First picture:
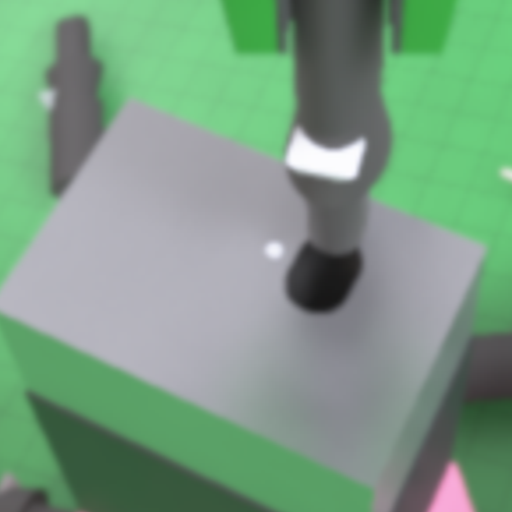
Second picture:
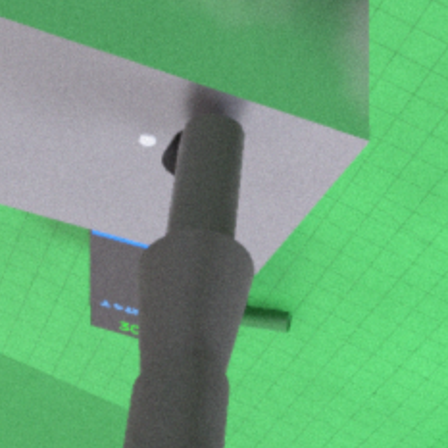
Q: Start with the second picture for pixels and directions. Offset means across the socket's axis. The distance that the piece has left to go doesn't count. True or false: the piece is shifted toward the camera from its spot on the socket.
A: True

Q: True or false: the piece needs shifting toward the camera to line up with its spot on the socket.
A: False

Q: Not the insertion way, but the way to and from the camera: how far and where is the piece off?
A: 6.8 mm too close to the camera

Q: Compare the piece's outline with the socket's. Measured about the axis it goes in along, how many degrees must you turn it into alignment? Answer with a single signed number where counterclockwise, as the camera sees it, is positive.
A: -12 degrees

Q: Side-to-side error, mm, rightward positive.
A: 1.1 mm
